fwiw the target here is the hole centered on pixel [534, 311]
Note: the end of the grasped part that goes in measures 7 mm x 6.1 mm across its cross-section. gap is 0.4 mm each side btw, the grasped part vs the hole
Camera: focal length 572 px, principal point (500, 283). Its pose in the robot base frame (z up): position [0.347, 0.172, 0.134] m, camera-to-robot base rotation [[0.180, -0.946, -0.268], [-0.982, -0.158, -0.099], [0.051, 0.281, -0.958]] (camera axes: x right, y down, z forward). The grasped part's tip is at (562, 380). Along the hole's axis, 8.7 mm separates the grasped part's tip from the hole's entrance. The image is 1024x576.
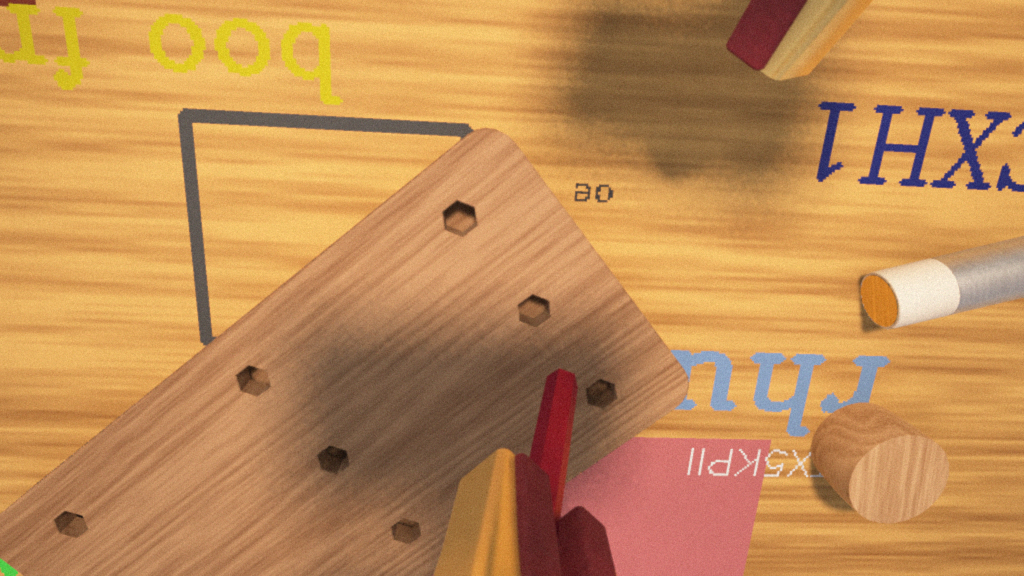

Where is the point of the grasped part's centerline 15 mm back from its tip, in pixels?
(554, 427)

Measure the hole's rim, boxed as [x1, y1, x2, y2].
[518, 295, 550, 327]

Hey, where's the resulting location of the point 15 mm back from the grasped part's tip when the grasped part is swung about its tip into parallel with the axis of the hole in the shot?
(574, 415)

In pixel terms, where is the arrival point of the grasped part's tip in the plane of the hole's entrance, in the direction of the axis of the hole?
(556, 363)

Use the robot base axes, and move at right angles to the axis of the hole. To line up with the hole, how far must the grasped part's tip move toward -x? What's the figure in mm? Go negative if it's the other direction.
-11.5

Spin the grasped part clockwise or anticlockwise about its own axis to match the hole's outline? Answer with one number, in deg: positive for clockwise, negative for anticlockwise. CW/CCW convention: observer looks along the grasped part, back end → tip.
6

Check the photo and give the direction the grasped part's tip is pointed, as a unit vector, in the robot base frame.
[0.23, -0.21, -0.95]

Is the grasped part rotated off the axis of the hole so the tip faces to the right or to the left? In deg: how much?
right, 17 degrees

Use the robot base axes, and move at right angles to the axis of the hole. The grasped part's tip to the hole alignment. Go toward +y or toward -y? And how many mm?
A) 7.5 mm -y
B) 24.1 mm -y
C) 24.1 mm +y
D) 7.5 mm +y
D

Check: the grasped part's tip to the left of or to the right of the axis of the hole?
right

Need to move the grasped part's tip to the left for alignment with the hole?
yes

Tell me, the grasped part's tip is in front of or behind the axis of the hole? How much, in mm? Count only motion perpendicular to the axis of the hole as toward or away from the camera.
behind, 13.7 mm

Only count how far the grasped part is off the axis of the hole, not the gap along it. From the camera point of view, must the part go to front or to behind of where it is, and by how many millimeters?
To front, 13.7 mm

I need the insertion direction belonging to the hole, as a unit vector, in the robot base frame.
[0.00, 0.00, -1.00]

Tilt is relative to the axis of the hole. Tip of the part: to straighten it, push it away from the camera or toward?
Away

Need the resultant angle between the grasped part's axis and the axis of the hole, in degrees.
18 degrees
